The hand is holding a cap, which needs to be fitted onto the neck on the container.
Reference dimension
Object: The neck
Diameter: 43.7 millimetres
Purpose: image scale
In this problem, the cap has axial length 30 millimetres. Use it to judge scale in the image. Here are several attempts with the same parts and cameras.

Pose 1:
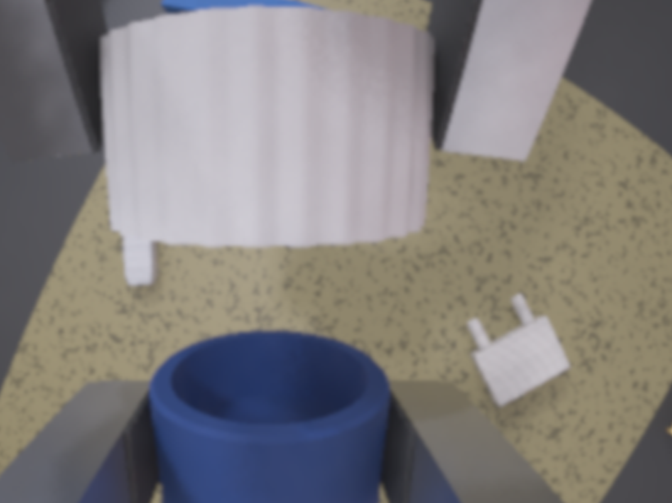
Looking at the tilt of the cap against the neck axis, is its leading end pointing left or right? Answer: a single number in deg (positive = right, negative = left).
0
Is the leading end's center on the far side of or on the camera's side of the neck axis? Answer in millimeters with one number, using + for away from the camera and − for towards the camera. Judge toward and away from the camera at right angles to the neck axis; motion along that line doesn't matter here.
2
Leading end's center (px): (267, 212)

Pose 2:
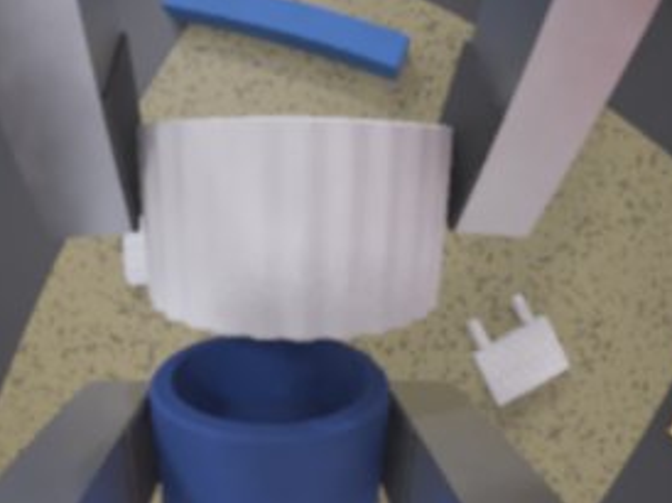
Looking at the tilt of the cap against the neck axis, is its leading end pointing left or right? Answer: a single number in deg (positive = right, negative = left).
0
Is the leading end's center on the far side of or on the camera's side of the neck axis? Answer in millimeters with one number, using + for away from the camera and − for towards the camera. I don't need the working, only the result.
6
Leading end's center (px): (293, 284)

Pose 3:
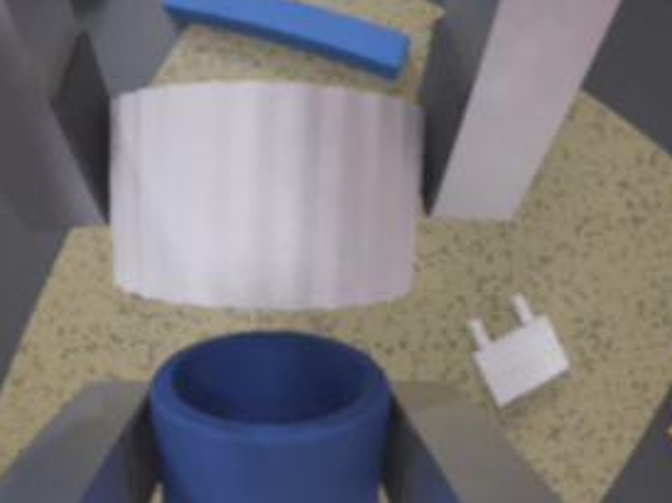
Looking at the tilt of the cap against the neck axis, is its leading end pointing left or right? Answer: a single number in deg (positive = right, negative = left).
-2
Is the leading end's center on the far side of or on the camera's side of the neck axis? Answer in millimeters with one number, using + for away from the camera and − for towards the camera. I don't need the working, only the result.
4
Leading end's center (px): (262, 273)

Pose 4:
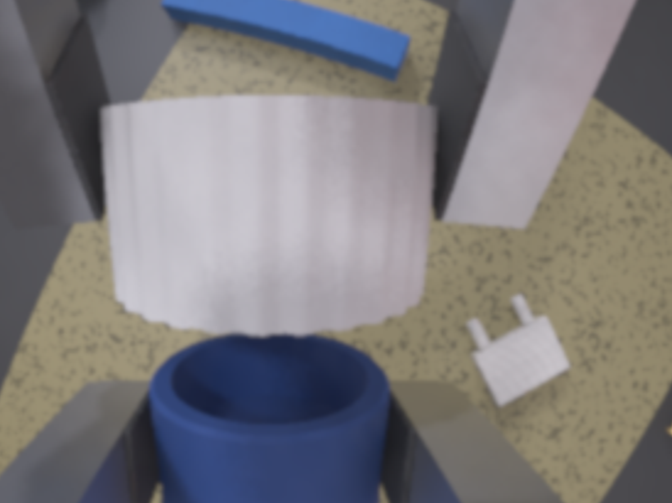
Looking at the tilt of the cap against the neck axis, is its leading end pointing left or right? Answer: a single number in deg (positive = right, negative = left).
0
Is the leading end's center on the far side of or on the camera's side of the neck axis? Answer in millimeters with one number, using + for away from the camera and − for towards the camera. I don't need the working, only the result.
0
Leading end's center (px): (269, 277)

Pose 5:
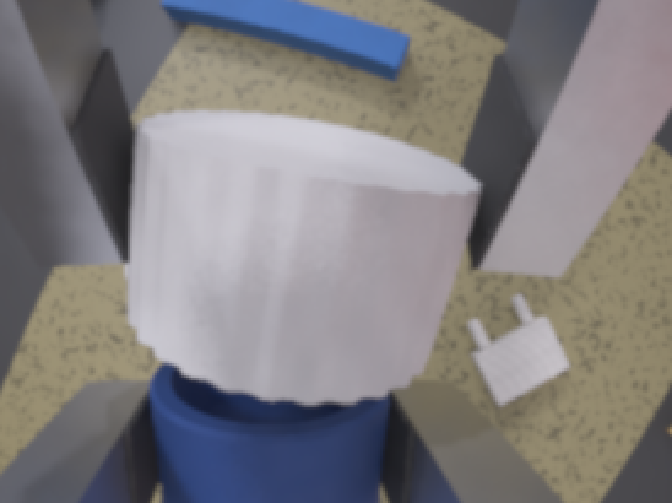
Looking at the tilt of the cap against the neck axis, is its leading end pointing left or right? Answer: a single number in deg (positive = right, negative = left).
-9
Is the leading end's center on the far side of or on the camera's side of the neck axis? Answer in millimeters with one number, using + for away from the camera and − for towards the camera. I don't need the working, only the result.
-2
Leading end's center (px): (280, 313)

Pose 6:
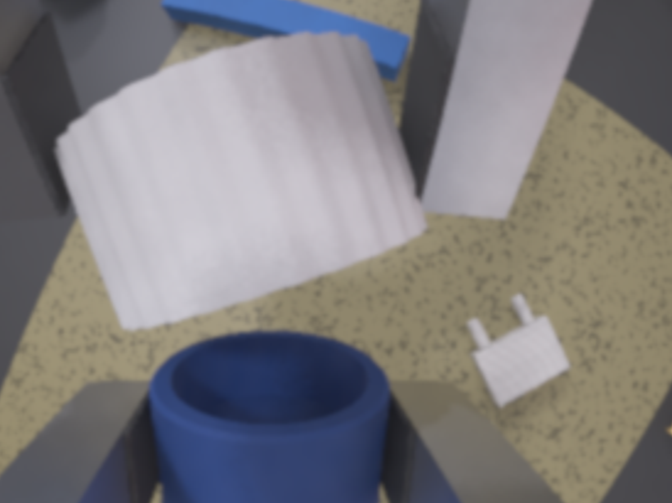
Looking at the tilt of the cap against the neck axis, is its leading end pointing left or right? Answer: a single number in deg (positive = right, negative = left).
18
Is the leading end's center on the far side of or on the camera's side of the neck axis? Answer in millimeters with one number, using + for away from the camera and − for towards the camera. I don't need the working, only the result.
-3
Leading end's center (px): (272, 269)

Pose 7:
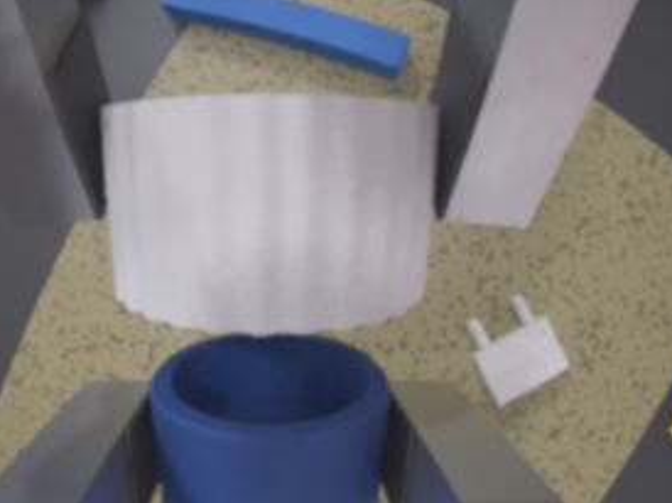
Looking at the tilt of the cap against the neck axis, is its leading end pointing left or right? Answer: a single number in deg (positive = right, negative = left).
0
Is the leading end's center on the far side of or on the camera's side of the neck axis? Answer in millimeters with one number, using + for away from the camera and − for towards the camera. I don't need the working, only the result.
0
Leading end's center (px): (270, 276)
